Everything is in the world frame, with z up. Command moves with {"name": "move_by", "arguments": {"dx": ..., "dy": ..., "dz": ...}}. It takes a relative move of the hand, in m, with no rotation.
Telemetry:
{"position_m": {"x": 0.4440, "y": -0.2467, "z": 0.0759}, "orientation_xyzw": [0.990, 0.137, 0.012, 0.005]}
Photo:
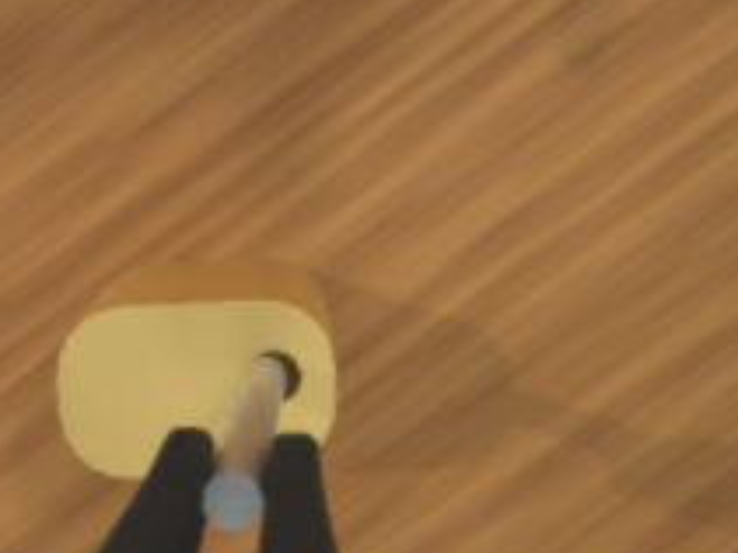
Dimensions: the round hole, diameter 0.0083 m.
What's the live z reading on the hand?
0.0759
